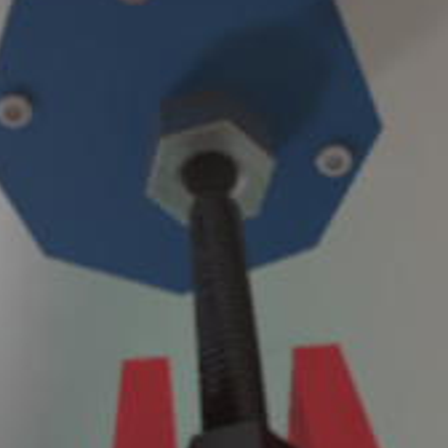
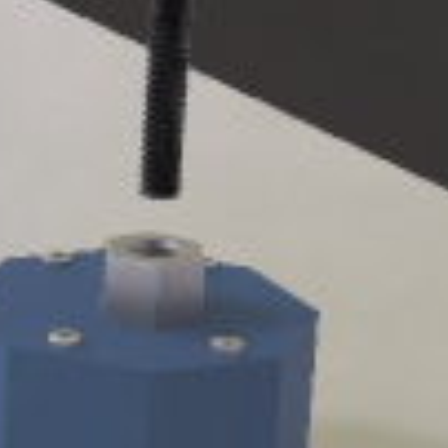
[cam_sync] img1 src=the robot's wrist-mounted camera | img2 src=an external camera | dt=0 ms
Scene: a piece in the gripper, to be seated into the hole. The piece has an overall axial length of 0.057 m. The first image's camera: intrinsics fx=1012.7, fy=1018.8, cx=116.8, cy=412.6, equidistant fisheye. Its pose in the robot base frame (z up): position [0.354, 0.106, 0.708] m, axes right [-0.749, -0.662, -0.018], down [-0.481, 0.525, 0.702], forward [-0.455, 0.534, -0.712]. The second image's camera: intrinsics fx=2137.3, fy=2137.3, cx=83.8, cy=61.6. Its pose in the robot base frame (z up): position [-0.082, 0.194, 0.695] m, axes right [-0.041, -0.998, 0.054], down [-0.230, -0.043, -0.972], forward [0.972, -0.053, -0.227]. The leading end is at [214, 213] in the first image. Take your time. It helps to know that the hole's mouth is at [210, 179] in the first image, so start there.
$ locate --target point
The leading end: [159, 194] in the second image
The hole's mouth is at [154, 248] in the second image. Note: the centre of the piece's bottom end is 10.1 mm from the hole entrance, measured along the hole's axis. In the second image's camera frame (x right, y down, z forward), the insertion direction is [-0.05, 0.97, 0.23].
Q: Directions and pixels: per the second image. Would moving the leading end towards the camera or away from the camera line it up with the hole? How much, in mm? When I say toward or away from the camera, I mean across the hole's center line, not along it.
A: 0 mm

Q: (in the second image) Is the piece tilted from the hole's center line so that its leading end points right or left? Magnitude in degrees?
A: 0 deg

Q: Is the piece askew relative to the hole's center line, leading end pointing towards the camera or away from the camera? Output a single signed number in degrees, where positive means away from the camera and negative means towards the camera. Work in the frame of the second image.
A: 0

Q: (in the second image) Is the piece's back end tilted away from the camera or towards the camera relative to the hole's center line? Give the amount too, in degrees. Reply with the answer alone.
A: 0 deg

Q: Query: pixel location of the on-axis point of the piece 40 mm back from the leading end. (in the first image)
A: [233, 405]

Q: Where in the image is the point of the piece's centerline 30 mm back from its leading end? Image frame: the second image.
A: [169, 34]

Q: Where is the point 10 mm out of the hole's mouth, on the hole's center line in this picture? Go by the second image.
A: [157, 195]

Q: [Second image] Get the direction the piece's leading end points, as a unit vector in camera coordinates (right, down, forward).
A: [-0.05, 0.97, 0.23]

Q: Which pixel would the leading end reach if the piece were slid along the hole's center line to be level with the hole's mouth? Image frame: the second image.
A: [155, 247]

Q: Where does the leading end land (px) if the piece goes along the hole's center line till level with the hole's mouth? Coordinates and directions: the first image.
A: [210, 176]
